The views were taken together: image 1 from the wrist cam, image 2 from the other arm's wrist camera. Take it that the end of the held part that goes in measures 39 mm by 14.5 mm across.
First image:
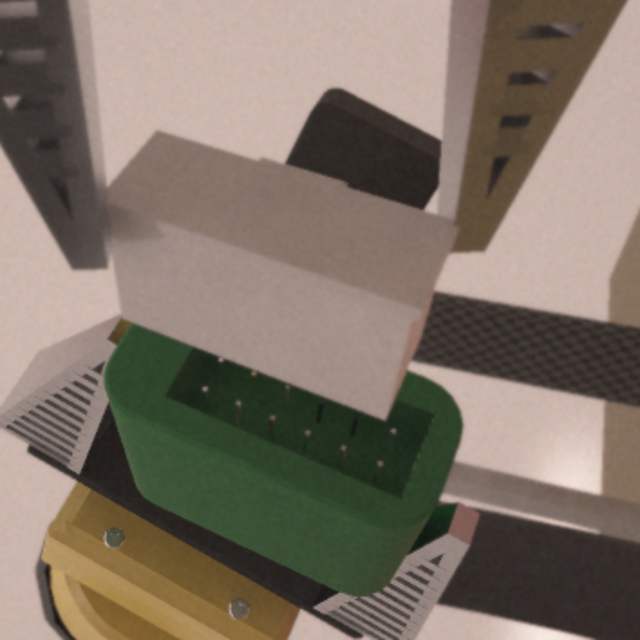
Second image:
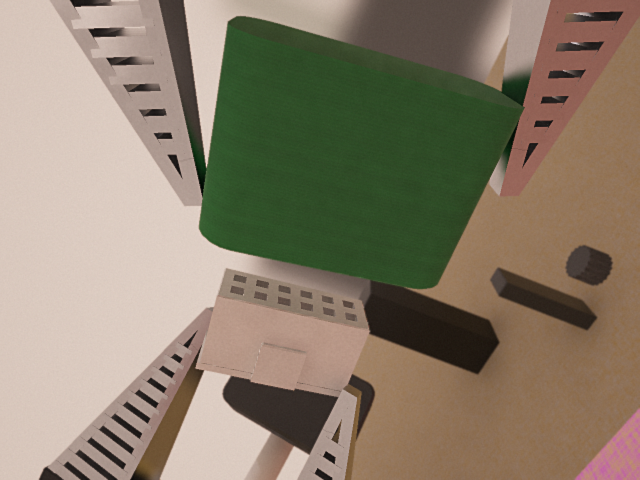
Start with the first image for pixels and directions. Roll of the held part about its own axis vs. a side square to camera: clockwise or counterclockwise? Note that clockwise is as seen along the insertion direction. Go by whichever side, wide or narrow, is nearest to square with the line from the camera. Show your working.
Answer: Across its leading end, its midline runs from [147, 285] to [402, 380]
Square to the camera, that would run from [130, 322] to [409, 338]
So it's rolled about 22° clockwise
=> Clockwise
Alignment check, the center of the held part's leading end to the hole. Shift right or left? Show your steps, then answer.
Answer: Leading end at [268, 330], hole at [298, 405]
Gap along the axis ≈ 18.9 mm
Pushed straight in, it lands at [265, 391]
Its miss has a component of 33.5 px left
Scale that way ≈ 6.32 px/mm
Offset = 33.5 / 6.32 = 5.3 mm
=> Right
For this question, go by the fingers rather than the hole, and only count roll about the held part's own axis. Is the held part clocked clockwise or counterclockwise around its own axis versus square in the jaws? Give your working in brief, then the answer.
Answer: Across its leading end, its midline runs from [147, 285] to [402, 380]
Square in the fingers, that would run from [129, 334] to [407, 325]
So it's rolled about 28° clockwise
=> Clockwise
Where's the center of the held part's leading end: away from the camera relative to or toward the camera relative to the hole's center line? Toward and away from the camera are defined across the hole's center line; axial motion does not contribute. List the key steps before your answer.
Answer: The first image: leading end at [268, 330], hole at [298, 405]
The second image: leading end at [295, 297], hole at [336, 242]
Let g be the gap along the axis, d the offset away from the first image's camera, and s the offset to the right in the first image
s ≈ -5.3 mm
In the first image it looks 9.8 mm out along the axis: 0.44 g + 0.9 d + 0.04 s = 9.8
In the second image it looks 17.0 mm out along the axis: 0.87 g + 0.49 d + 0.06 s = 17.0
Solving: g = 18.8 mm, d = 1.9 mm
=> Away
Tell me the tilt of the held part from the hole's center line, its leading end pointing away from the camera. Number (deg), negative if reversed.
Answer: -8
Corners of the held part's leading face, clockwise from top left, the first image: [170, 253], [419, 341], [385, 421], [122, 319]
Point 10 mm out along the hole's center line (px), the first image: [301, 375]
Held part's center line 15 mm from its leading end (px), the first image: [272, 255]
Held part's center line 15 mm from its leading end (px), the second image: [280, 343]
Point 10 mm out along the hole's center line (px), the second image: [325, 275]
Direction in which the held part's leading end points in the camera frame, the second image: [0.29, -0.88, -0.37]
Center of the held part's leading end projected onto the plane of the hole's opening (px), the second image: [313, 237]
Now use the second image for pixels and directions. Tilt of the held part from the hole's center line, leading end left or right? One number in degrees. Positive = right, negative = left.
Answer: +1
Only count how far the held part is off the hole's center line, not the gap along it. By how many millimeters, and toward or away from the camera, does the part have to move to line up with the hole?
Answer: 1.0 mm away from the camera.
